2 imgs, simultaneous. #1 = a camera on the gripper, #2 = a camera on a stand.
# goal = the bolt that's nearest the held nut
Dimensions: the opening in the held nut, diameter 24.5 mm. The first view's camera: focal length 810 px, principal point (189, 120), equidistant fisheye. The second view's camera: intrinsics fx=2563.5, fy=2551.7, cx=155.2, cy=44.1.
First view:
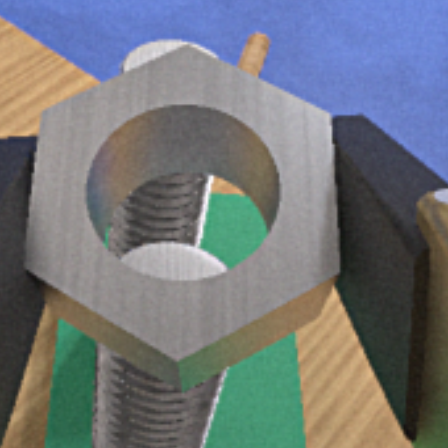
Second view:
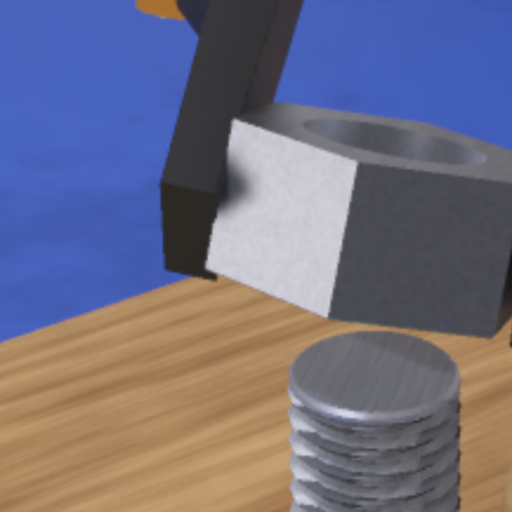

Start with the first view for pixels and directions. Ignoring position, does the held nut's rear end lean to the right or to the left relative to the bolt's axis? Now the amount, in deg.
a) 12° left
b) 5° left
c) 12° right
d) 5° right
b
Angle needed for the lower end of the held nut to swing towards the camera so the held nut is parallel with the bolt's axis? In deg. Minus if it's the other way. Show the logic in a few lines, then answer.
Lower end at (186, 245)
20 mm back along its center line: (182, 189)
If it were straight, that would be at (203, 150)
The difference has a component of 35.7 px nearer to the camera
At about 5.51 px/mm, that's 35.7 / 5.51 = 6.5 mm
Its rear end leans asin(6.5 / 20) = 19° that way, so its lower end points further from the camera
Answer: 19
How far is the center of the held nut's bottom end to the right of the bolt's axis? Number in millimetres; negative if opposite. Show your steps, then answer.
Lower end at (186, 245), bolt at (172, 295)
Gap along the axis ≈ 12.4 mm
Pushed straight on, it lands at (178, 293)
Its miss has a component of 5.6 px to the right
Scale that way ≈ 6.28 px/mm
Offset = 5.6 / 6.28 = 0.9 mm
Answer: 0.9
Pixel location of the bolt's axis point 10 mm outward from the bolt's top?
(178, 257)
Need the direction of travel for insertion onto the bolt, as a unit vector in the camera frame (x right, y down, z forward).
[-0.11, 0.74, 0.67]
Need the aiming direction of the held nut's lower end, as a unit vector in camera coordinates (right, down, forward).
[0.02, 0.50, 0.87]
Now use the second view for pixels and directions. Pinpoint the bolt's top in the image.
(373, 370)
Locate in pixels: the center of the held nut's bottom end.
(365, 289)
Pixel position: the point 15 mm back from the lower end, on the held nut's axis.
(386, 180)
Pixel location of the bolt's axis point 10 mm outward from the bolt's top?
(373, 305)
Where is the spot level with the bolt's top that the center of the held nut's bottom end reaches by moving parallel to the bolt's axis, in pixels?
(366, 370)
